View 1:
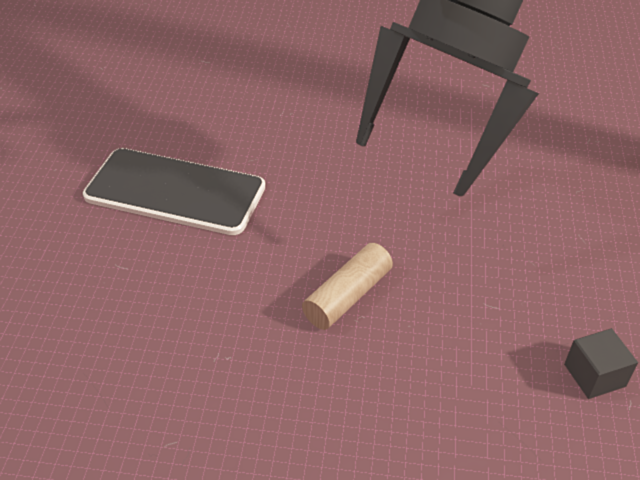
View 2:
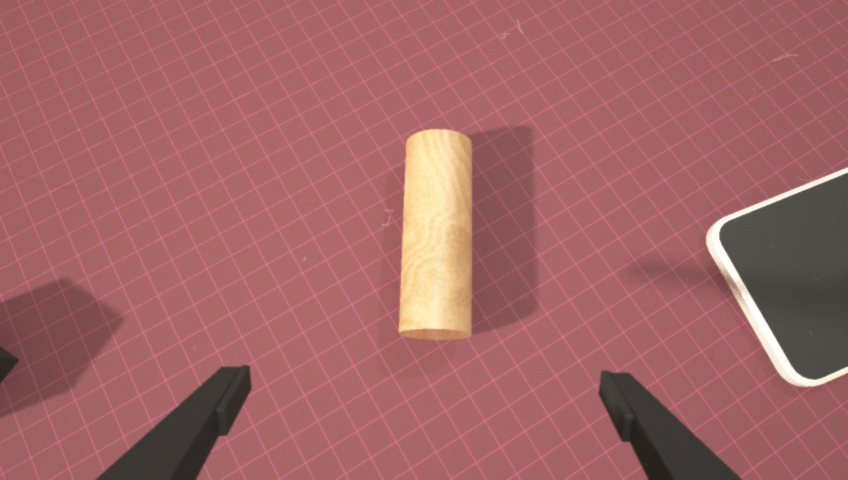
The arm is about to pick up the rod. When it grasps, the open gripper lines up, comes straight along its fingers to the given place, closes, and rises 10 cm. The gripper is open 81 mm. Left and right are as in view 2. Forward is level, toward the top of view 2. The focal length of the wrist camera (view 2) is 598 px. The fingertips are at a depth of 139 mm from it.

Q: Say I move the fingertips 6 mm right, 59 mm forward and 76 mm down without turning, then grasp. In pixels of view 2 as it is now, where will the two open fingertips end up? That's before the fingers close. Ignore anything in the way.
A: (334, 235) and (545, 238)

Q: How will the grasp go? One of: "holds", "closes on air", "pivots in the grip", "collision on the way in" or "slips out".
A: holds
